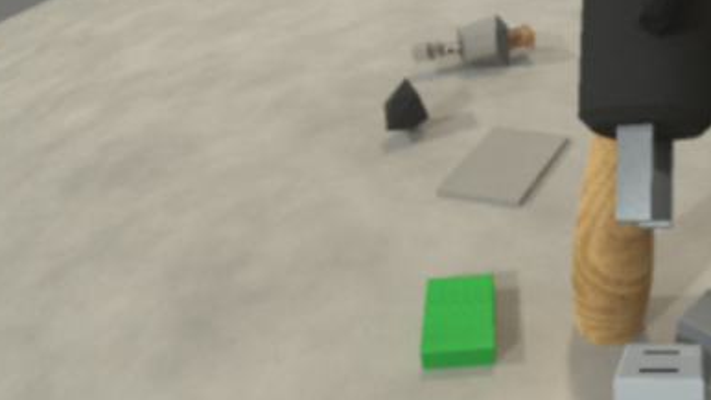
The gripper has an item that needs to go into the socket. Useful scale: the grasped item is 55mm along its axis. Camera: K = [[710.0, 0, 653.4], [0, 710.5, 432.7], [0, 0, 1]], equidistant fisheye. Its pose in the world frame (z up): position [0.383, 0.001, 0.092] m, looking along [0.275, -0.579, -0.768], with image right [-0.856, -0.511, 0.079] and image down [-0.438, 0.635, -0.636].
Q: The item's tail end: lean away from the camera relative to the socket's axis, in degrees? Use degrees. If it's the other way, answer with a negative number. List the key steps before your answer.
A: If it were straight, the item would be seen about 85° from end-on
It's seen about 95° from end-on
Its tail end leans 95 - 85 = 10° away from the camera, so its leading end points toward the camera
So: 10
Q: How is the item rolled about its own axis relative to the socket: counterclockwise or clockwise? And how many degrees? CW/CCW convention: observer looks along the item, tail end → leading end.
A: Clockwise, 14°
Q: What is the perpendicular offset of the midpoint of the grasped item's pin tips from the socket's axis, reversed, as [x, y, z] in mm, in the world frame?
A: [-1.9, -2.0, -0.2]
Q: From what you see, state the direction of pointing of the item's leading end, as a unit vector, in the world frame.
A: [-0.36, 0.51, -0.78]
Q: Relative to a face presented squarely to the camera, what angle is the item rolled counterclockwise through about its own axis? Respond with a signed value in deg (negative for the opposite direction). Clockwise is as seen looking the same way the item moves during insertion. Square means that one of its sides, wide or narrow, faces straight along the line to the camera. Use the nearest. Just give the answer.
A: -18
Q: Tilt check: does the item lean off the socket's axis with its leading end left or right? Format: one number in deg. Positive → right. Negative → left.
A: -1
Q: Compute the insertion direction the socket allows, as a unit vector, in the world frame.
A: [-0.31, 0.38, -0.87]
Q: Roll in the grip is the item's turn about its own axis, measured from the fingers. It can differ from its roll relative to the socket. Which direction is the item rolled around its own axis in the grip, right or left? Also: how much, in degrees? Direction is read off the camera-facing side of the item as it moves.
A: Left, 26°
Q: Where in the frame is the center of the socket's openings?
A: [660, 361]
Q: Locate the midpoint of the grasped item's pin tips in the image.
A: [645, 225]
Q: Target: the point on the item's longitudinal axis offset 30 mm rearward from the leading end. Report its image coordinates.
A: [648, 69]
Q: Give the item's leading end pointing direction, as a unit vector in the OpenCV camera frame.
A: [-0.02, 0.98, 0.21]
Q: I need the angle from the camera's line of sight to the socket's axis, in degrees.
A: 74°
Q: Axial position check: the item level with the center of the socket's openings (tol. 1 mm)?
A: No
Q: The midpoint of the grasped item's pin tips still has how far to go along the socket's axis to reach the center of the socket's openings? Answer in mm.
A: 26.0 mm
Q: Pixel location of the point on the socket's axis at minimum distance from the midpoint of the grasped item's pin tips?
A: [659, 225]
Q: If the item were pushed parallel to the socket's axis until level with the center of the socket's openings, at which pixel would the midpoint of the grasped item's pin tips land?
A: [646, 362]
